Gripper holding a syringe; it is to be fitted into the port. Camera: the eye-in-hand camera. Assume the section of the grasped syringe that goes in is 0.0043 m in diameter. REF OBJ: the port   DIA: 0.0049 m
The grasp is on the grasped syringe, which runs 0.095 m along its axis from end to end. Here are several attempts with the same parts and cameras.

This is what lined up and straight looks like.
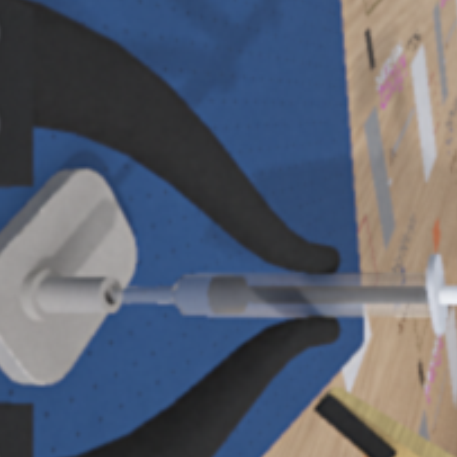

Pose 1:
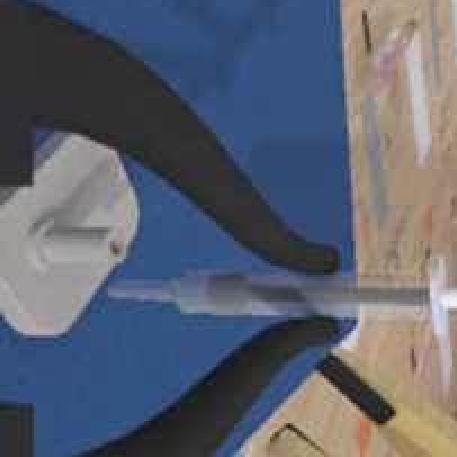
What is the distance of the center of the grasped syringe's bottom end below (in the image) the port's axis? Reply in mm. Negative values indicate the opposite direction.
10.7
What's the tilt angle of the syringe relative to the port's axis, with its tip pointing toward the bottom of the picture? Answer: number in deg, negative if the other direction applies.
-1
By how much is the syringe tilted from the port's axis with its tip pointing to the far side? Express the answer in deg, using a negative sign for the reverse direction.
-1
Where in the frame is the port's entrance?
(116, 245)
